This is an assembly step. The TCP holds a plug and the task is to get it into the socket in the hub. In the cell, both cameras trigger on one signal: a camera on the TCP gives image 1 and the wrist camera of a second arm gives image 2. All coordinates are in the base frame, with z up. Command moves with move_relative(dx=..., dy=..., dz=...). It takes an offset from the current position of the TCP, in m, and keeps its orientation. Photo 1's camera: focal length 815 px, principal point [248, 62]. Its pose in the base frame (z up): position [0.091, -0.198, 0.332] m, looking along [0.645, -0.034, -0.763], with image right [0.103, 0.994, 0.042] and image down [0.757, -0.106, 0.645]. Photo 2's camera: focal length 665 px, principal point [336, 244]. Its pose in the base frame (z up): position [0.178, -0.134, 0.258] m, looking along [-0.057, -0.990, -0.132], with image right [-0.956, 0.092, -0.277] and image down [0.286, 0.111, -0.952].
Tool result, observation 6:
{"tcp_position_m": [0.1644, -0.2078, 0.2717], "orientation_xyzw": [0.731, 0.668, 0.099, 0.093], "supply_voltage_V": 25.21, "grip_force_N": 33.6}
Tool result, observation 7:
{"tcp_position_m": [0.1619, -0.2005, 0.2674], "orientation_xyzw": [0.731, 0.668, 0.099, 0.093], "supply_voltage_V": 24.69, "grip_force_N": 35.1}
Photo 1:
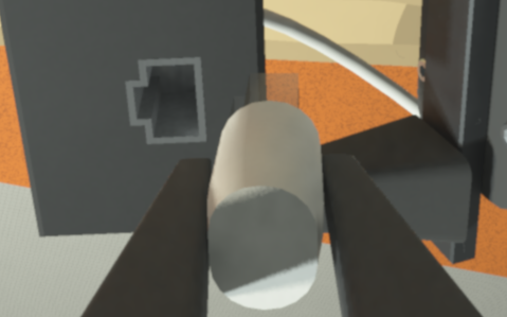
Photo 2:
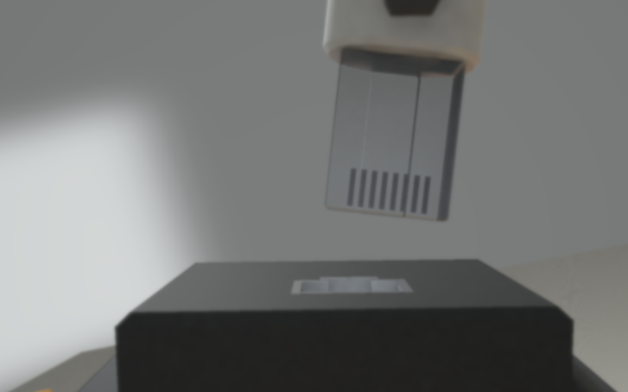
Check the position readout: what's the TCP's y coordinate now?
-0.2005 m
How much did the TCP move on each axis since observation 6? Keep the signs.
[-0.0025, 0.0073, -0.0043]
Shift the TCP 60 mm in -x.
move_relative(dx=-0.0600, dy=0.0000, dz=0.0000)
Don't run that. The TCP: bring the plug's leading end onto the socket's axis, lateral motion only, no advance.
move_relative(dx=0.0015, dy=-0.0150, dz=0.0005)
